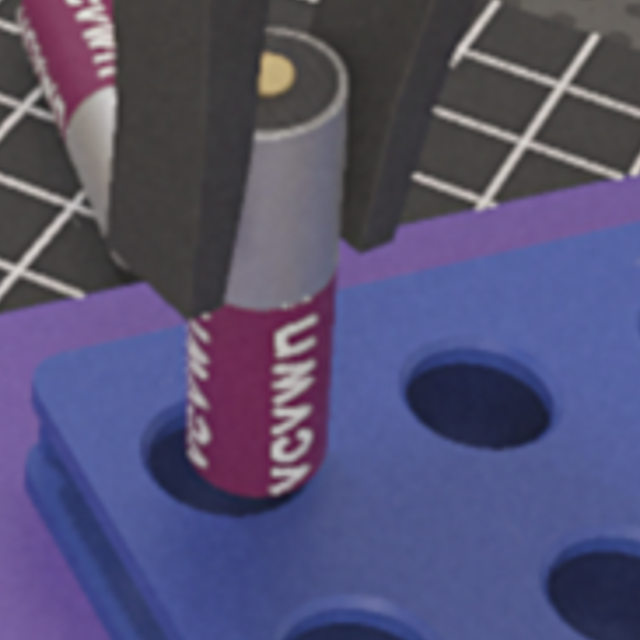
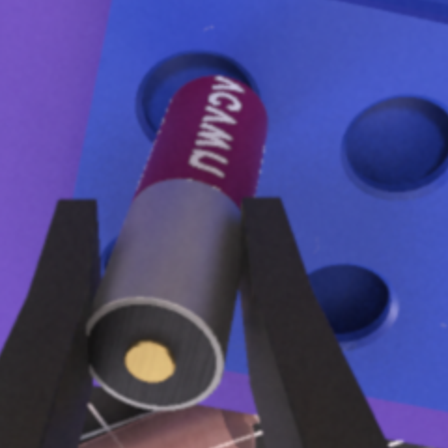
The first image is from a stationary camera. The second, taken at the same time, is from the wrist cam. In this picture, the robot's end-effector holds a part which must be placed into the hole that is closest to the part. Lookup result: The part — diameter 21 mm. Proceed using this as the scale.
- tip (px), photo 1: (257, 444)
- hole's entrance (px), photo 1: (226, 455)
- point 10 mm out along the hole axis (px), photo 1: (234, 405)
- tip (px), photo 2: (217, 120)
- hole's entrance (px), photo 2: (198, 107)
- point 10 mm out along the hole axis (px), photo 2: (197, 131)
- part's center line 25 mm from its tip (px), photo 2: (199, 186)
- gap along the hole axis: 2.0 mm
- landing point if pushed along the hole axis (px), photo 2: (217, 116)
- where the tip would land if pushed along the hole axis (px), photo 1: (255, 453)
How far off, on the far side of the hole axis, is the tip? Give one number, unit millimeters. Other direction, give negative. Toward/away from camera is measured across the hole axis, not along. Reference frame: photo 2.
2.1
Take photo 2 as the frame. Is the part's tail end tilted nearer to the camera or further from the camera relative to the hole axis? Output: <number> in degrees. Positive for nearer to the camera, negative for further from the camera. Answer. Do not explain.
0.0
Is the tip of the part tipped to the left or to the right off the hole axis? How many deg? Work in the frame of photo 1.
5.8° right
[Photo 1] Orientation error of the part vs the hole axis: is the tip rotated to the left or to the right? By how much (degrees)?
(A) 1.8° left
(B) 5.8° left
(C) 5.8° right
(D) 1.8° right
C
